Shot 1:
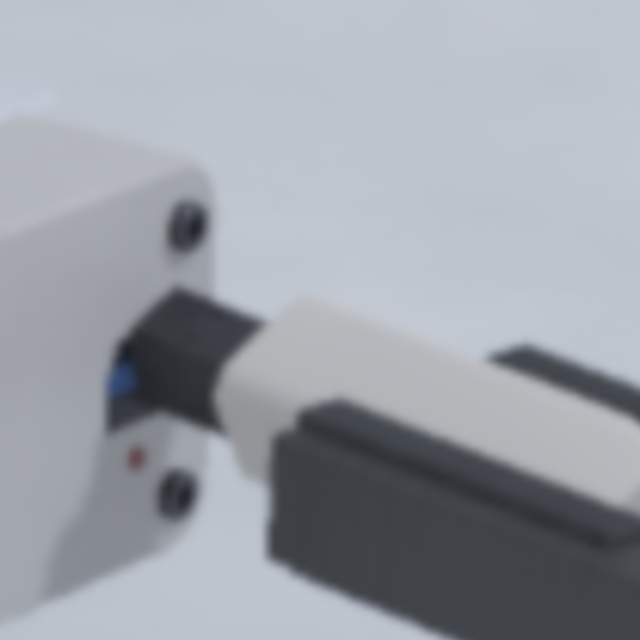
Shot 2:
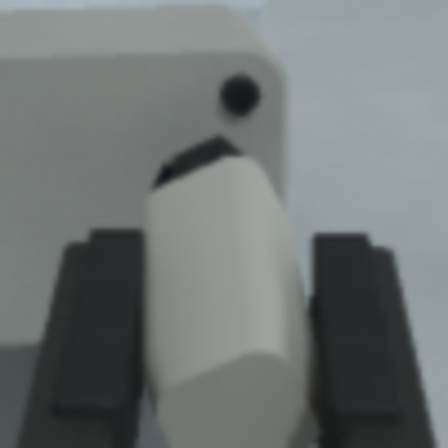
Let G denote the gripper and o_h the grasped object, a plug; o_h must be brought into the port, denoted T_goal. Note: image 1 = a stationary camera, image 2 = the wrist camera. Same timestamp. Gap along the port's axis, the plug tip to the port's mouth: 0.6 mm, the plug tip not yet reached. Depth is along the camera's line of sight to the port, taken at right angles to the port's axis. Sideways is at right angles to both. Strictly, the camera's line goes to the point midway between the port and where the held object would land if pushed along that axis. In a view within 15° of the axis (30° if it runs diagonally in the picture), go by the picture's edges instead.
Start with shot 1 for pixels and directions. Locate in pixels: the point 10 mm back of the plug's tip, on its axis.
[256, 377]
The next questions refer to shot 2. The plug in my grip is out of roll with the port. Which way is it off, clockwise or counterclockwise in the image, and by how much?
Counterclockwise, by 26°.
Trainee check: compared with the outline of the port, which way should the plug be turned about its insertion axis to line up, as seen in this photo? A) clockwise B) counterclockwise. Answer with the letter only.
A
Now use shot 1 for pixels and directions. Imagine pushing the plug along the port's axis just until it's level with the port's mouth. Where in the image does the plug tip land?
[155, 337]
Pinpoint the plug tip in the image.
[161, 339]
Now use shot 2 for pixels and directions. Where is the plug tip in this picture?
[211, 173]
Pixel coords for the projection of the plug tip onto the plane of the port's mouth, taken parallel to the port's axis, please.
[210, 171]
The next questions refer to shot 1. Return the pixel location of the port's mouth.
[137, 377]
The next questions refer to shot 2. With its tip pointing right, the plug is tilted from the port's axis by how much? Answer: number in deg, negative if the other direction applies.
+7
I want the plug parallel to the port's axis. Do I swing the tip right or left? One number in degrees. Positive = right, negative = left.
-7
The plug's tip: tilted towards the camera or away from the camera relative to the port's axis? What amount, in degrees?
0 degrees
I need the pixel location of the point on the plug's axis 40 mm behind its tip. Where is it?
[231, 362]
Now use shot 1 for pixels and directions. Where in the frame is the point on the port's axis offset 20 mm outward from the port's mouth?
[348, 437]
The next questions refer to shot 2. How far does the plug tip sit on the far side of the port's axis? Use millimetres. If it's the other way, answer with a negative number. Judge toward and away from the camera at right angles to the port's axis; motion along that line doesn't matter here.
-1.8
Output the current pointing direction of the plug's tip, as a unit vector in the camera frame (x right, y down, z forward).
[-0.02, -0.27, 0.96]
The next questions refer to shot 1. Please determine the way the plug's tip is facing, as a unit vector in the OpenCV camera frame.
[-0.67, -0.24, 0.71]
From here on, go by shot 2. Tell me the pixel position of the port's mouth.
[190, 196]
